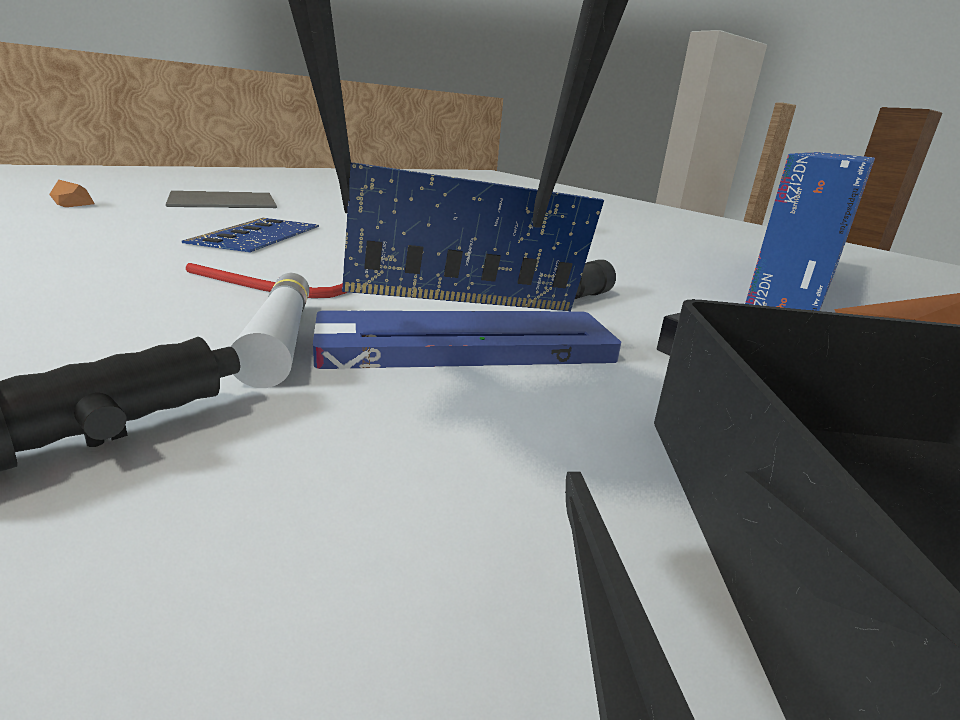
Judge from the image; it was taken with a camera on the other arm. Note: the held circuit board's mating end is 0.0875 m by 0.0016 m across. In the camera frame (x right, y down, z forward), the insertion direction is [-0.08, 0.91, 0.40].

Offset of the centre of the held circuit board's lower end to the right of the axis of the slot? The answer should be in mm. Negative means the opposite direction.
-7.5

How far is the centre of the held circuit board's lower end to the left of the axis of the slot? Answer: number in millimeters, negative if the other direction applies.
+7.5

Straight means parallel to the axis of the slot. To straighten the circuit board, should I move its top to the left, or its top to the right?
Top to the left

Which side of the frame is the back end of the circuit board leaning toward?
Right

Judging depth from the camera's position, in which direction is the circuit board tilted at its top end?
Toward the camera's position

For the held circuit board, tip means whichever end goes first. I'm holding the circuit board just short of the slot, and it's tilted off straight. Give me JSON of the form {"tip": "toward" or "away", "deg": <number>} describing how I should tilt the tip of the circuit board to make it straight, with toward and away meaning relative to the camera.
{"tip": "toward", "deg": 6.5}

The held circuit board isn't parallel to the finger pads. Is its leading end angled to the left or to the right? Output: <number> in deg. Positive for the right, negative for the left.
-5.7

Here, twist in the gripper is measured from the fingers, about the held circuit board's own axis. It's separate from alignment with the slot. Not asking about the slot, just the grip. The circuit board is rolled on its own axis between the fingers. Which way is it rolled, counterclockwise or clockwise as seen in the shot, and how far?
Counterclockwise, 9.0°

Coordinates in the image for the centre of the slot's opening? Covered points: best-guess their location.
(479, 334)

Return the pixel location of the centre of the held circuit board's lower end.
(462, 301)

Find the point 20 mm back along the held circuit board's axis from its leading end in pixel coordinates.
(471, 251)

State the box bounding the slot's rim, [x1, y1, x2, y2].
[363, 331, 585, 336]

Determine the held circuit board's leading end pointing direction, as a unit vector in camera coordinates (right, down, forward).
[-0.19, 0.85, 0.50]

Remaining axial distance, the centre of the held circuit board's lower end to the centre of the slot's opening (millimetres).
13.0 mm

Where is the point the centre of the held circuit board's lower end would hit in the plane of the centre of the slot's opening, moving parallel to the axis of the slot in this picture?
(460, 333)

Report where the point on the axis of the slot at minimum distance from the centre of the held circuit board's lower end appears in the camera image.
(482, 301)
